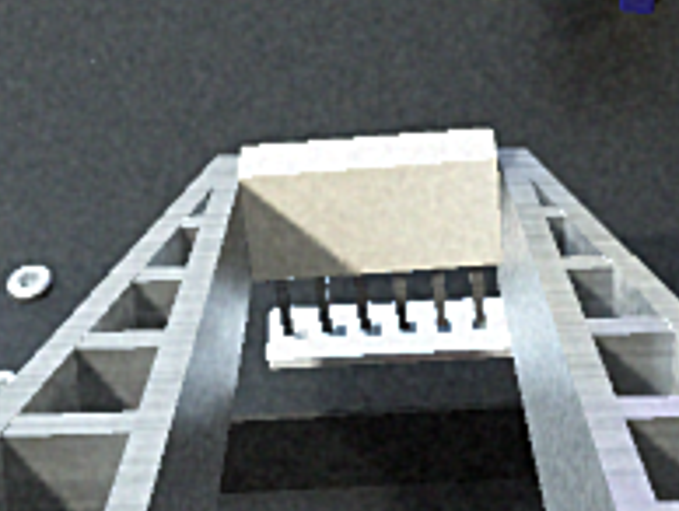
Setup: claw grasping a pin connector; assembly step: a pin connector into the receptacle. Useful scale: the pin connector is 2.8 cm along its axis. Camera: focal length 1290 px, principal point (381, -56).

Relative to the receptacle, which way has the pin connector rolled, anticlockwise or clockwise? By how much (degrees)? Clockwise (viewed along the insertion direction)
Clockwise, 1 deg

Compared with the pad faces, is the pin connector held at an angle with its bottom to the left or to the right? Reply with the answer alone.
Right

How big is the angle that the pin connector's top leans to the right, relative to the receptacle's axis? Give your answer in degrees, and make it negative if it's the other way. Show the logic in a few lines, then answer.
Bottom at (384, 326)
20 mm back along its center line: (372, 203)
If it were straight, that would be at (378, 208)
The difference has a component of 6.2 px to the left
At about 7.98 px/mm, that's 6.2 / 7.98 = 0.8 mm
Its top leans asin(0.8 / 20) = 2° that way, so its bottom points to the right
Answer: -2

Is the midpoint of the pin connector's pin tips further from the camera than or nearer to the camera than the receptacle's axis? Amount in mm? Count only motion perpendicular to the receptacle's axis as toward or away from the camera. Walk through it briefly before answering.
Bottom at (384, 326), receptacle at (391, 327)
Gap along the axis ≈ 10.1 mm
Pushed straight in, it lands at (386, 380)
Its miss has a component of 52.5 px nearer to the camera
Scale that way ≈ 5.45 px/mm
Offset = 52.5 / 5.45 = 9.6 mm
Answer: Nearer, 9.6 mm
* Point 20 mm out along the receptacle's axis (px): (386, 219)
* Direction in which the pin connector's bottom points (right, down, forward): [0.08, 0.90, 0.43]
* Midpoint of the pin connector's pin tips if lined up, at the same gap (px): (388, 274)
